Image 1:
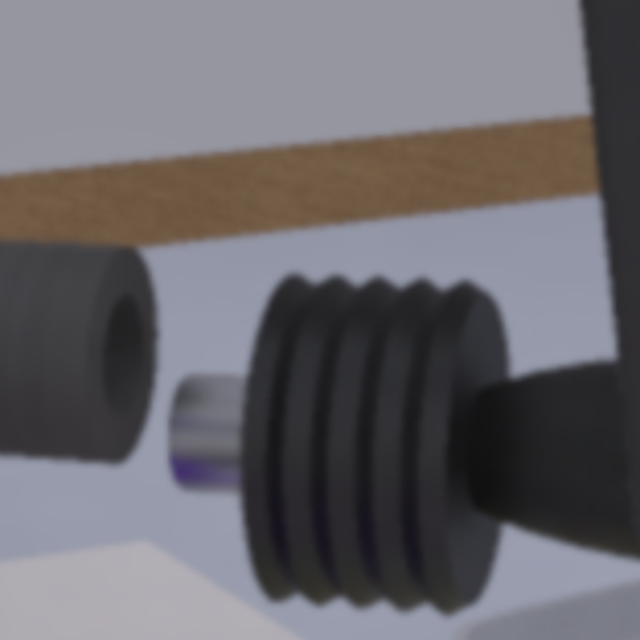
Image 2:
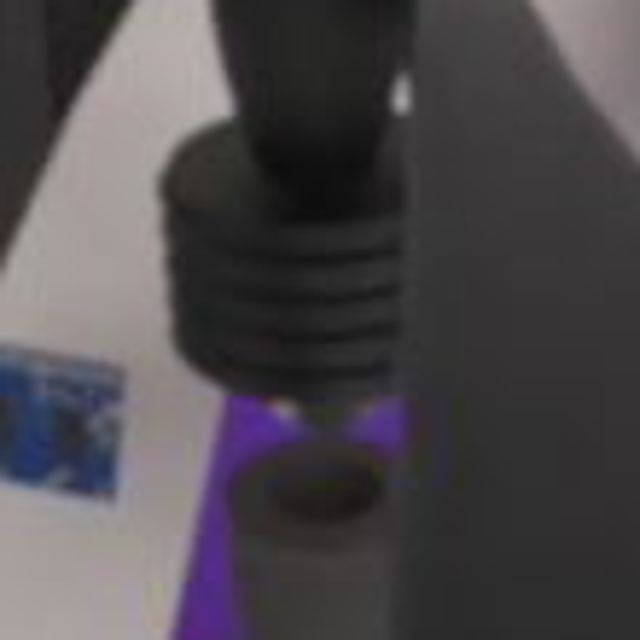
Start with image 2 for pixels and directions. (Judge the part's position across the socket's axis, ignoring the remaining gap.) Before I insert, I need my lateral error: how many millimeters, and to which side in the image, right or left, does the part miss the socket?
0.8 mm, right

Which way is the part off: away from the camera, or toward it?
away

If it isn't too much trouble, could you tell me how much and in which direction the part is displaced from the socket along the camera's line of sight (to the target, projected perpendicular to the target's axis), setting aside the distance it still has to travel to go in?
6.2 mm away from the camera
